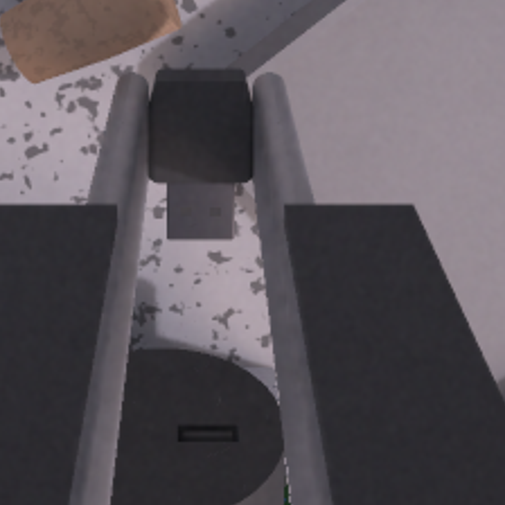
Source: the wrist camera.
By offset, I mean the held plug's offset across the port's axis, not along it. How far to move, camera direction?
4.0 mm away from the camera.

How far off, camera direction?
4.0 mm too close to the camera.

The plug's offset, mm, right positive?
-1.4 mm

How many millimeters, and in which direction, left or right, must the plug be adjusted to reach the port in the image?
1.4 mm, right

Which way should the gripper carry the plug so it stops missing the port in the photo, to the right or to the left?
It should carry it to the right.
